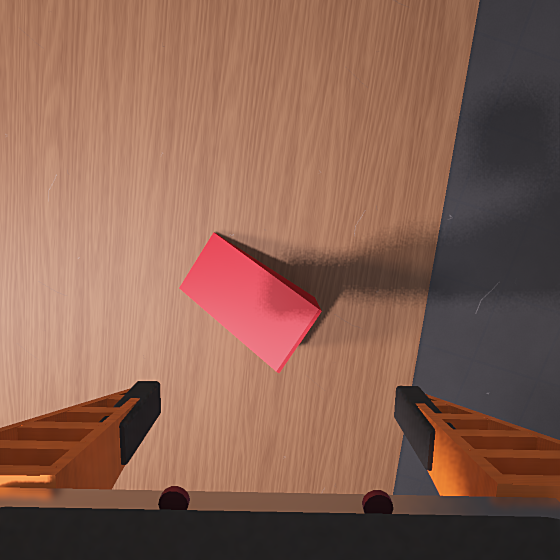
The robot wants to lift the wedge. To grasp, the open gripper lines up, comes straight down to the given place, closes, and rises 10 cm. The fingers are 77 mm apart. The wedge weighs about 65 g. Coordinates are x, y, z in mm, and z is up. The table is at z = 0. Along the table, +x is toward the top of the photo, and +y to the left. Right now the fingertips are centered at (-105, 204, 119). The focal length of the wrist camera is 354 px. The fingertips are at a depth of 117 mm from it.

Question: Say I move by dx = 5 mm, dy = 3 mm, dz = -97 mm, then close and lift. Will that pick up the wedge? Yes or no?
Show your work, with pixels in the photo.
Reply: Open fingertips: (210, 313) and (338, 315)
Their height above the table: 22 mm
Way in: clear.
The fingers overlap it by 18 mm from their tips.
They meet a corner or a slope.
That's too steep for friction to hold.
Answer: No

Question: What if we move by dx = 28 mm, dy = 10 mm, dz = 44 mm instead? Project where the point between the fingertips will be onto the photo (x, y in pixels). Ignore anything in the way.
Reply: (224, 373)

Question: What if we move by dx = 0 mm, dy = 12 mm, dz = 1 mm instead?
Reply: (242, 401)

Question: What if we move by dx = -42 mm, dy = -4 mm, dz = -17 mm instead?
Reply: (288, 479)

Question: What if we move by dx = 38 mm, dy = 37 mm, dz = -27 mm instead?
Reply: (183, 274)

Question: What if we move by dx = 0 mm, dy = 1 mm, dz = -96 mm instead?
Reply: (277, 323)

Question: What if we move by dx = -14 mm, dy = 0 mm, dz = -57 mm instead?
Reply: (278, 372)

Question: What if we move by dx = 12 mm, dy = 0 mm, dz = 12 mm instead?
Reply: (277, 380)

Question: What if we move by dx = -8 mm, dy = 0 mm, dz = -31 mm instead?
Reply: (278, 381)
